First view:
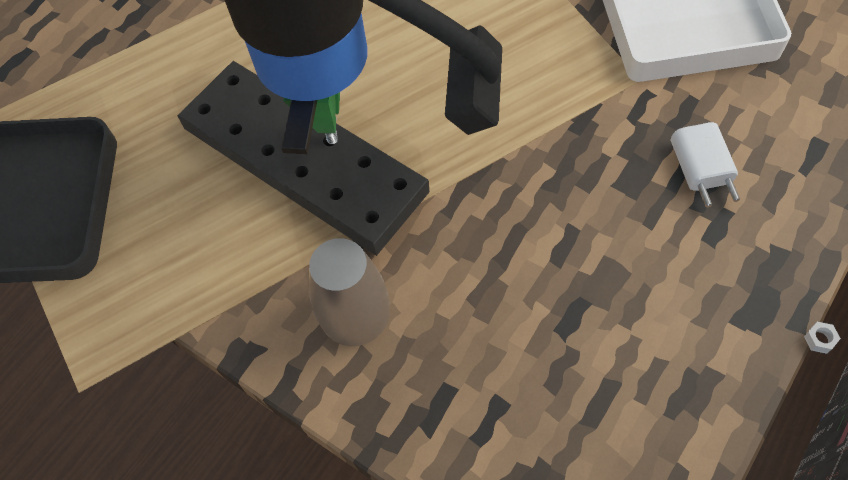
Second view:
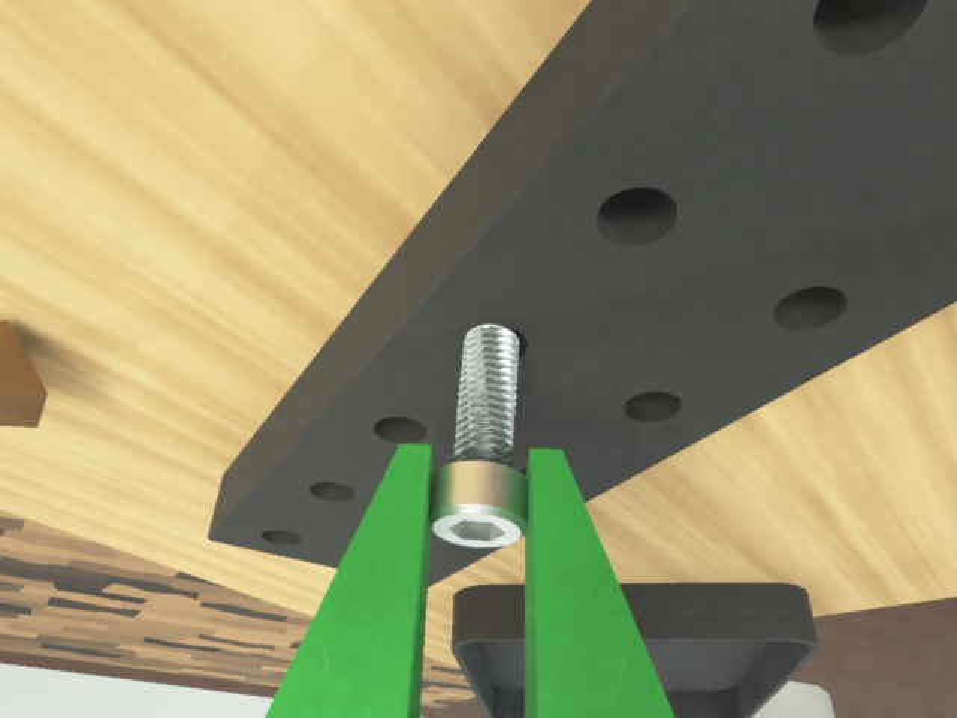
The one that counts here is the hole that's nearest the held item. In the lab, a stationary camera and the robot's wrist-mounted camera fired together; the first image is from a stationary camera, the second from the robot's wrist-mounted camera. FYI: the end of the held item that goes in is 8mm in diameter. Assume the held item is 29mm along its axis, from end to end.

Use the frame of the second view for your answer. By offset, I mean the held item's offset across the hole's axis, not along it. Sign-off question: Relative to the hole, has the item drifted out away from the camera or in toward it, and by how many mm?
In toward the camera, 2 mm
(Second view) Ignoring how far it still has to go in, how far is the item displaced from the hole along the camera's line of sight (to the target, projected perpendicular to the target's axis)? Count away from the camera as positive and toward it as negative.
-2 mm
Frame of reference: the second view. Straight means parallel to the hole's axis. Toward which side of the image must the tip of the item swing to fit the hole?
Left
